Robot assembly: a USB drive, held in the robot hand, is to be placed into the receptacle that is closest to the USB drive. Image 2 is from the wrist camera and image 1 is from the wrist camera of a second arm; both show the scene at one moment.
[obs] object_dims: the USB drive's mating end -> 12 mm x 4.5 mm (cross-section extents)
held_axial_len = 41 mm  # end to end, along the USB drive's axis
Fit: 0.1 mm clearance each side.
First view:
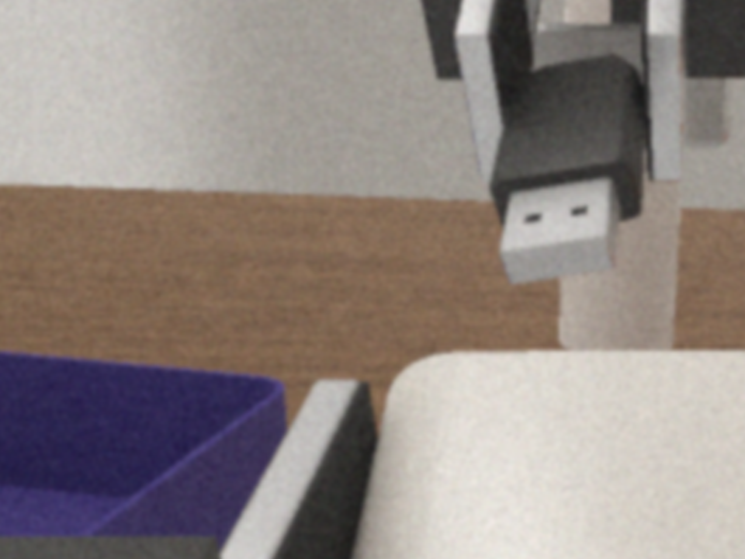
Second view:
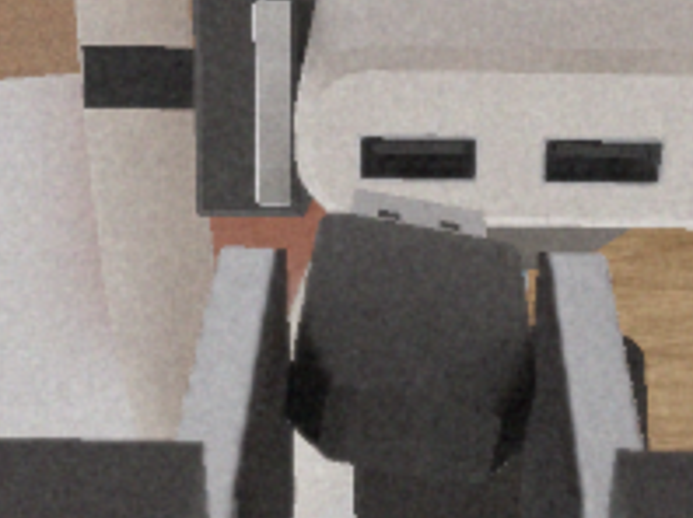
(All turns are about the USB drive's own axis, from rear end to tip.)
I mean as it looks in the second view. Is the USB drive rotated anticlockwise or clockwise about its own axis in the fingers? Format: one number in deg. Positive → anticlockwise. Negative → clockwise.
-10

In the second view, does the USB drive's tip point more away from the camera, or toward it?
away

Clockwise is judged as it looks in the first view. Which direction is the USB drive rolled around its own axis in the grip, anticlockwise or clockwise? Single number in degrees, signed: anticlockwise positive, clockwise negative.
+10
